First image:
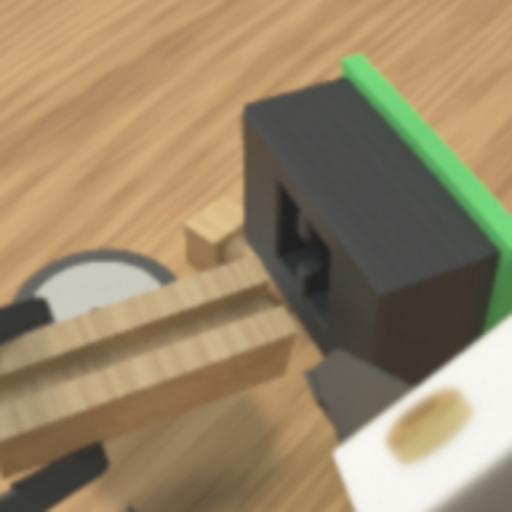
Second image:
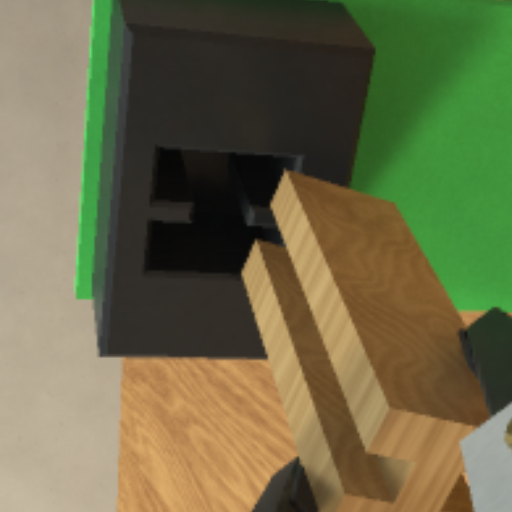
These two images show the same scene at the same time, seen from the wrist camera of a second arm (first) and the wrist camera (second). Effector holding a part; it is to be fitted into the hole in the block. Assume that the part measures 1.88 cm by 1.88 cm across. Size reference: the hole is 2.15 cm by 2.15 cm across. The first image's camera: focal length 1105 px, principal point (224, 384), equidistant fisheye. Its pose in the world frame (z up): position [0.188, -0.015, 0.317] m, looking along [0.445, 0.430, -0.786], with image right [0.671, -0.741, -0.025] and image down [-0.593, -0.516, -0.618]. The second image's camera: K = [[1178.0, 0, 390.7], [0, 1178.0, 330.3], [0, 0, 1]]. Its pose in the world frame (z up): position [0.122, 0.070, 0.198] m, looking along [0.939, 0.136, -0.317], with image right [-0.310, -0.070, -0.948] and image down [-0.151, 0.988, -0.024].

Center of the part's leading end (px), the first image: (271, 315)
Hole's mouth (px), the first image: (300, 254)
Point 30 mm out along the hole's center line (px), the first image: (158, 303)
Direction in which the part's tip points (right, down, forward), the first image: [0.91, -0.34, 0.24]
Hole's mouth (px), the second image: (221, 216)
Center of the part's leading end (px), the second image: (318, 238)
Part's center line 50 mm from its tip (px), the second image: (401, 427)
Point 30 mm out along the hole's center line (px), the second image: (252, 315)
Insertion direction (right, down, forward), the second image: [-0.26, -0.53, 0.81]
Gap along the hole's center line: 6.6 mm
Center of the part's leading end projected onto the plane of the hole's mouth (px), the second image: (309, 219)
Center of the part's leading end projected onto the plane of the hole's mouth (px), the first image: (299, 305)
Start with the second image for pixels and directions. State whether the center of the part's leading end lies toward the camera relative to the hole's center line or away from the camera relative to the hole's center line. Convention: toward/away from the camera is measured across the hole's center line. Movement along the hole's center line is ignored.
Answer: Away
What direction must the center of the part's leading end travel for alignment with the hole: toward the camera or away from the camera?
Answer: Toward
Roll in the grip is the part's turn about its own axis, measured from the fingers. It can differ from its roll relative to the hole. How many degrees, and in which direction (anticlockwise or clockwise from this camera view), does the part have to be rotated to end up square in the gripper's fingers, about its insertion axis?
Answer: 31°, clockwise
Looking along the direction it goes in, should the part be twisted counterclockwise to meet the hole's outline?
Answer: Yes.
